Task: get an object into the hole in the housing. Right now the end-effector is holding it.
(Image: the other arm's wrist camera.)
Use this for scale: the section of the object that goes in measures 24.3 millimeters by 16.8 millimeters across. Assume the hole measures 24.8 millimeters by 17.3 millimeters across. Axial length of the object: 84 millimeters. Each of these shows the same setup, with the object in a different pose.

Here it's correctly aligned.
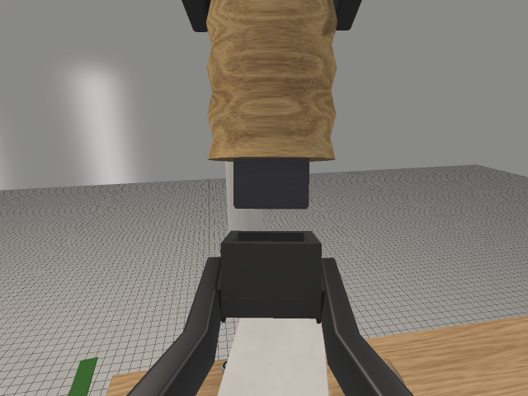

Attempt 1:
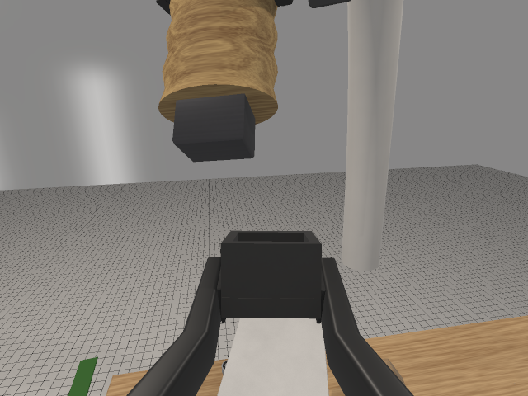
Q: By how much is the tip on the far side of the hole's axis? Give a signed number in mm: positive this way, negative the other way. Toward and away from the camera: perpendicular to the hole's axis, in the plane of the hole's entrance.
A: 2.3
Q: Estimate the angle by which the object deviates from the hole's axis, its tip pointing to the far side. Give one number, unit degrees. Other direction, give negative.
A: -18
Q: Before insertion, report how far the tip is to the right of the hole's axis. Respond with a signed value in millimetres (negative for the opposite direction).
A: -19.4

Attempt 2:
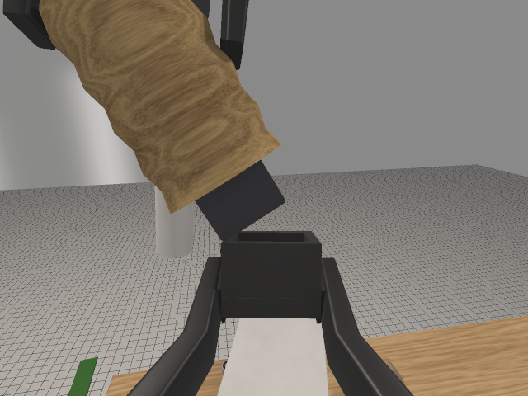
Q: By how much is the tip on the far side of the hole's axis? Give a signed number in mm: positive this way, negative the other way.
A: -0.7
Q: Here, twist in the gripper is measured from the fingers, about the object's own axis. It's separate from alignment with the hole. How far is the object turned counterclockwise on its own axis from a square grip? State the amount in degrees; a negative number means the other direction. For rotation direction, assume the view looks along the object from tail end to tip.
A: 1
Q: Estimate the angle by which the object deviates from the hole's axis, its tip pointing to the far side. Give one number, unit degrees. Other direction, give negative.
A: 8
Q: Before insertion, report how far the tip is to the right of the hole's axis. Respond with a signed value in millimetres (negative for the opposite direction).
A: -6.7

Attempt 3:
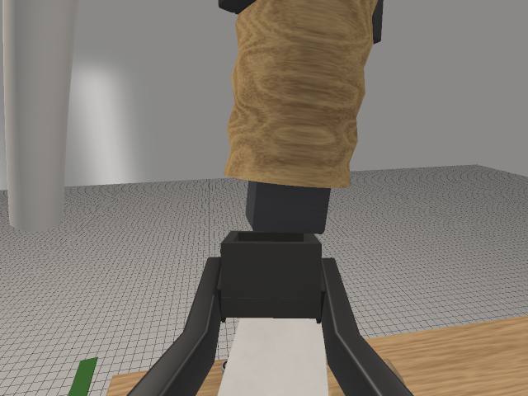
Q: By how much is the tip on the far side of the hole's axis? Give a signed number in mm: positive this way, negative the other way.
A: -0.4
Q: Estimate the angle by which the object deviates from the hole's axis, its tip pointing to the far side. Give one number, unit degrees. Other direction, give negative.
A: 7
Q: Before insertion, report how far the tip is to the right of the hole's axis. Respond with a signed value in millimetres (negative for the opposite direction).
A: 4.0

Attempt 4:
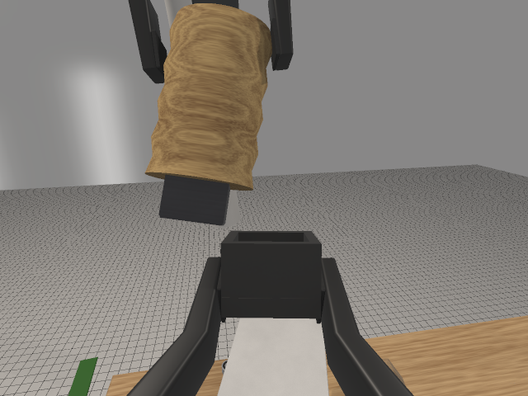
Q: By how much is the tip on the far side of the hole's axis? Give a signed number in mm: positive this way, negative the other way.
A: 19.5
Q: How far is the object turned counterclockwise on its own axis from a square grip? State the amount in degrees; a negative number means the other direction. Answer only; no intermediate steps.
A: 2
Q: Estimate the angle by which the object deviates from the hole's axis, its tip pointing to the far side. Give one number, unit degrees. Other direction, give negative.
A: -8
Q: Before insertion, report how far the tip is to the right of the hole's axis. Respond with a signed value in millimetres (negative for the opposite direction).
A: -28.8

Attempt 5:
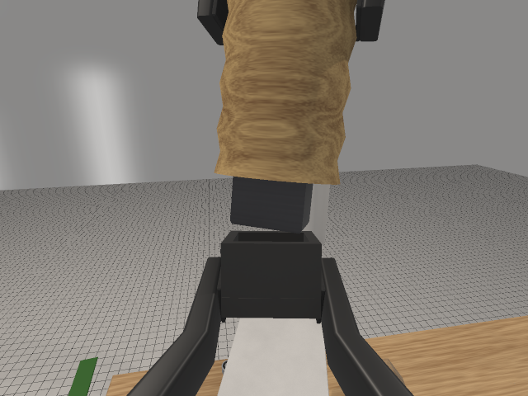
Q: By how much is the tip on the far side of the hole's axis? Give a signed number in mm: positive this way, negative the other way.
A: 0.0
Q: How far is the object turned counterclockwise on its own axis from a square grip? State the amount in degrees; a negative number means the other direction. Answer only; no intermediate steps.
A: 0
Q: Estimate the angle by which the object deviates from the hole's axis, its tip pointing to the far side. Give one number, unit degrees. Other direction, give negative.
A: 4
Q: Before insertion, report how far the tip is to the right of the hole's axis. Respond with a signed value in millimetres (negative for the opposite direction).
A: 0.0

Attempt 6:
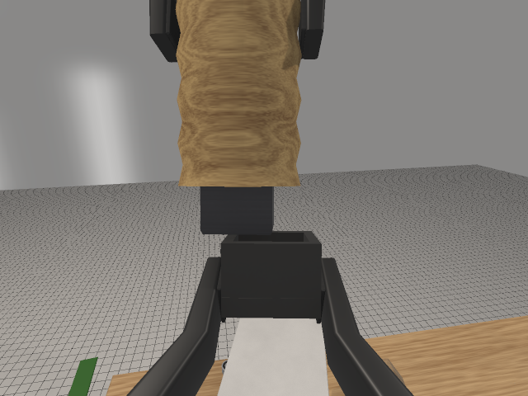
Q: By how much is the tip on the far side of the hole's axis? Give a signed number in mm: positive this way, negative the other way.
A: 4.1
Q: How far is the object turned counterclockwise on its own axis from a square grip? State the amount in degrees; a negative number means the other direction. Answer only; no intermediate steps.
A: 0
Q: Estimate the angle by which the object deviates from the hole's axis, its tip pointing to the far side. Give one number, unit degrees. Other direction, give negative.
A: 0
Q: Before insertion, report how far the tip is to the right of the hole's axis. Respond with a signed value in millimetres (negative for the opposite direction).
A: -11.2

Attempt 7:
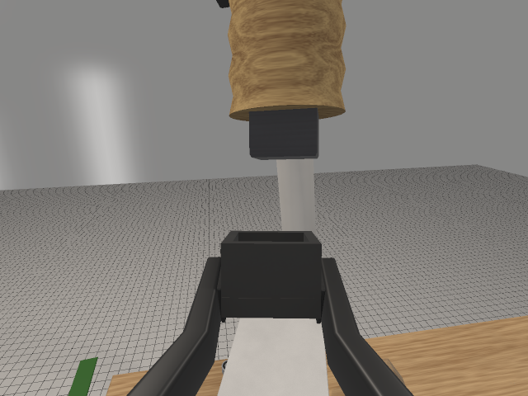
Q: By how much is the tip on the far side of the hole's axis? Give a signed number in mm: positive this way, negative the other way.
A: 11.2
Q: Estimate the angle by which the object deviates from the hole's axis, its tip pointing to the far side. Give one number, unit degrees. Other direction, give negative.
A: 0
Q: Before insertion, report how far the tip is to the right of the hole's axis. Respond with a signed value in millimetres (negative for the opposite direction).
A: 5.3
